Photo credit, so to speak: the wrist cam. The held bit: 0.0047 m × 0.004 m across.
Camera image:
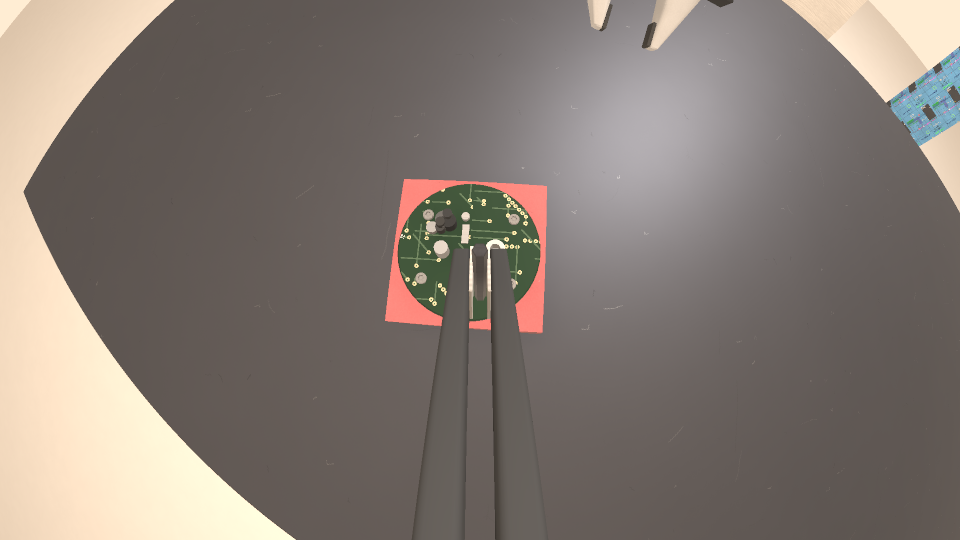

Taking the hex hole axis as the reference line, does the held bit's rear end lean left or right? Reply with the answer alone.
Right
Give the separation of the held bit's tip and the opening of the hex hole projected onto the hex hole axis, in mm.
2 mm
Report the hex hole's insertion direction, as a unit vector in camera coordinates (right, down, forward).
[0.03, 0.24, 0.97]
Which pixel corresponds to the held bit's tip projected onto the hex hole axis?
(495, 247)
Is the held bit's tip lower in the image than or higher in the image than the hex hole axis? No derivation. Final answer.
Lower
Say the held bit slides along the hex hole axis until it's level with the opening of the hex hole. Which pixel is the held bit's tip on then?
(480, 296)
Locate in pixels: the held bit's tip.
(480, 296)
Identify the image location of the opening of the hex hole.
(495, 249)
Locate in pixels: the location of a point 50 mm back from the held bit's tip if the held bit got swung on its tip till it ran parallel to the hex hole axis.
(474, 265)
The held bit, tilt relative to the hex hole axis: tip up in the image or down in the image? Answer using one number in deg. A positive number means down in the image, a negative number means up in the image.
2.9
